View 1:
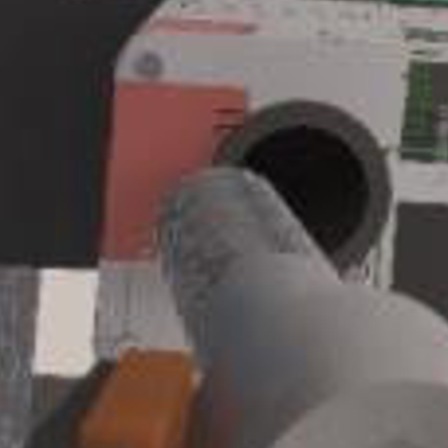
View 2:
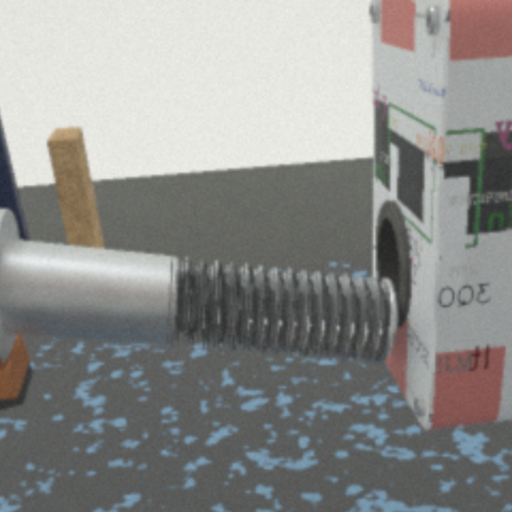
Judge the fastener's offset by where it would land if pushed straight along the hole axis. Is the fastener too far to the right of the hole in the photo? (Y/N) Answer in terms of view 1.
N
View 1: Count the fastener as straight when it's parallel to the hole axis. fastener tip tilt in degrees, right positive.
-11.5
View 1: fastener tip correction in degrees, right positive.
11.5
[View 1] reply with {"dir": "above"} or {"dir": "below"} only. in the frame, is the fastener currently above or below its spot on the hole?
{"dir": "below"}
